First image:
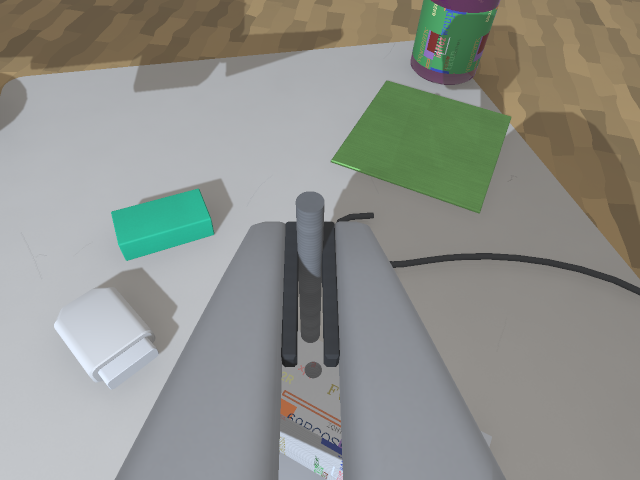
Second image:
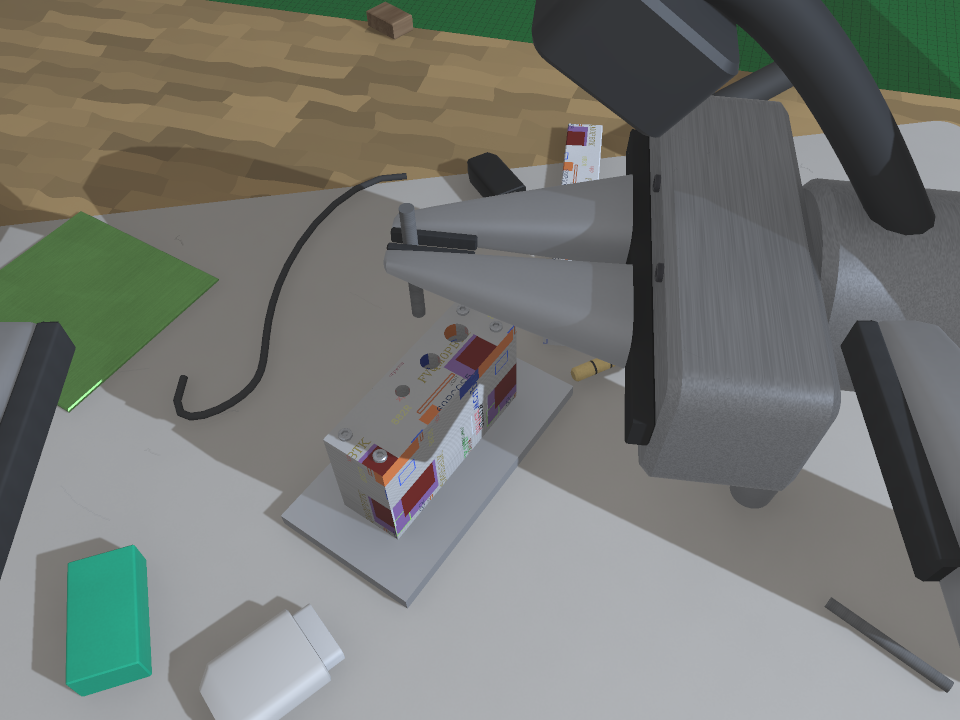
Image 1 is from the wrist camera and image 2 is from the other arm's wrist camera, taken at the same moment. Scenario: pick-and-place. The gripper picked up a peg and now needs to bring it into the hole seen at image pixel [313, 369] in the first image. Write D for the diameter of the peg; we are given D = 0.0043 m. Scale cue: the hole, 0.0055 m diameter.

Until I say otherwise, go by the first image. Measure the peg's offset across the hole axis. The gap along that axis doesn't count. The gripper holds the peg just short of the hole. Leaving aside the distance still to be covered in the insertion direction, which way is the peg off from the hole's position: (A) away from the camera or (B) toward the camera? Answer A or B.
B

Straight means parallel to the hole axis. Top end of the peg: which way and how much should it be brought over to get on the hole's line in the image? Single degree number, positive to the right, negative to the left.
1.6°

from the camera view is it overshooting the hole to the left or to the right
to the left
